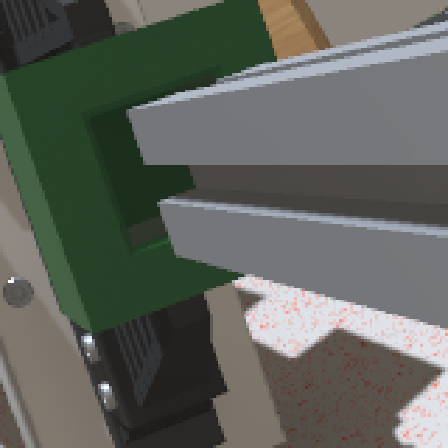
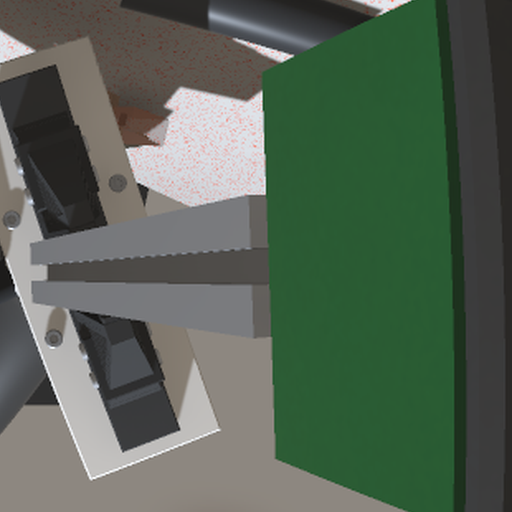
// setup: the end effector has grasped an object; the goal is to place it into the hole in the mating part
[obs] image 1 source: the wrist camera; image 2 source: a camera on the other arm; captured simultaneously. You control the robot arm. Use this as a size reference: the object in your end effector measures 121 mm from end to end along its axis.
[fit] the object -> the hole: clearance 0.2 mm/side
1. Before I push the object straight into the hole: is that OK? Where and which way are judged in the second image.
Yes. It's lined up and straight, so push it straight in.
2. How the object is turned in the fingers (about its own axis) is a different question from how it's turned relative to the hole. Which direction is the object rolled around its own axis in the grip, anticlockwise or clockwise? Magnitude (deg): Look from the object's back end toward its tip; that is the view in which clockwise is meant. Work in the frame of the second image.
18 deg anticlockwise
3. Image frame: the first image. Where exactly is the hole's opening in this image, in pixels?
[175, 159]
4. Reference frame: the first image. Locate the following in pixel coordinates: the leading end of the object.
[220, 158]
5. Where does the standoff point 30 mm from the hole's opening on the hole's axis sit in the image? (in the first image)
[255, 157]
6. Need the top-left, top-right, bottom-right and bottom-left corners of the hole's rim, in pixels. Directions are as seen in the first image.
[90, 117], [215, 74], [257, 201], [134, 246]
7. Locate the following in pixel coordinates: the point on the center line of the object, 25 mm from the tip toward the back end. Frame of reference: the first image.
[306, 157]
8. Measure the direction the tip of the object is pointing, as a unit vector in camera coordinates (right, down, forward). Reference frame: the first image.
[-0.26, -0.02, 0.97]
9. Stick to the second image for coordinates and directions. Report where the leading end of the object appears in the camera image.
[312, 264]
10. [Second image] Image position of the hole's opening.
[421, 260]
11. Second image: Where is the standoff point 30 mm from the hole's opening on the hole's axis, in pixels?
[262, 265]
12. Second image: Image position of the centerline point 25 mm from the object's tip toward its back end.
[216, 267]
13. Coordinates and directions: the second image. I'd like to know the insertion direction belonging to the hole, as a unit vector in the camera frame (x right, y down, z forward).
[0.46, -0.01, -0.89]
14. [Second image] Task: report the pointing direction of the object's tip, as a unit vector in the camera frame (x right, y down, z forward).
[0.46, -0.01, -0.89]
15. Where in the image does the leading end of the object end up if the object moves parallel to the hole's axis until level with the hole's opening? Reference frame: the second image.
[421, 260]
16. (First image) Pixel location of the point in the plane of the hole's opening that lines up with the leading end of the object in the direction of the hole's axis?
[175, 159]
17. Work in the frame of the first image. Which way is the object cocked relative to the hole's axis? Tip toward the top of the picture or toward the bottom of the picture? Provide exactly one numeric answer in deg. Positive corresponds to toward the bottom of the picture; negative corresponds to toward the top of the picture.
0
